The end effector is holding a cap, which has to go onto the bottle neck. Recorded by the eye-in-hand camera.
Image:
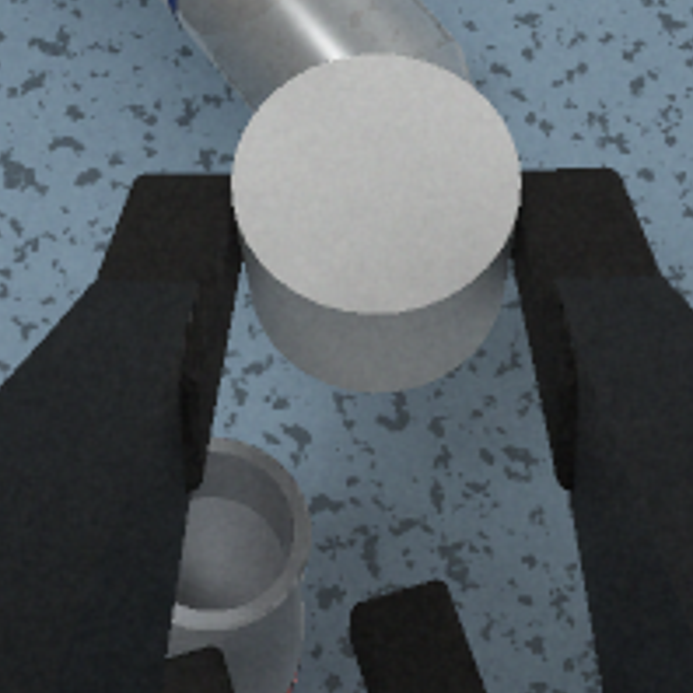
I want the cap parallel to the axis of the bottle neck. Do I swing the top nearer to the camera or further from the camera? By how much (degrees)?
Further, 3.5°

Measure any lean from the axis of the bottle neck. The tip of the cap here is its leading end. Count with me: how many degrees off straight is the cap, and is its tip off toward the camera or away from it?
3.5 degrees, away from the camera.

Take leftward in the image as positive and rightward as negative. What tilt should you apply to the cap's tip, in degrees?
5.8°

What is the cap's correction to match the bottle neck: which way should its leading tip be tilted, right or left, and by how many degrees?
Left, 5.8 degrees

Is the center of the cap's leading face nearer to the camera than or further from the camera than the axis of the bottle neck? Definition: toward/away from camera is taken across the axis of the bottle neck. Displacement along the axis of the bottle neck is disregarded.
Further

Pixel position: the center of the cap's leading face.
(376, 272)

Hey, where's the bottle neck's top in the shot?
(212, 530)

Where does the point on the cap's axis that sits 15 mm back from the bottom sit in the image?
(375, 195)

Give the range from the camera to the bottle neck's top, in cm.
14.5 cm

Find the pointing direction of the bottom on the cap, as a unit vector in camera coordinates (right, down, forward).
[0.04, 0.41, 0.91]

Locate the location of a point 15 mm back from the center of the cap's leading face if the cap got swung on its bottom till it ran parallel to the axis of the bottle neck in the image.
(397, 187)

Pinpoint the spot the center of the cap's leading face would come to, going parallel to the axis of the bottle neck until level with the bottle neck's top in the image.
(365, 319)

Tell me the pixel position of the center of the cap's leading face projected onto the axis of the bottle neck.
(214, 492)
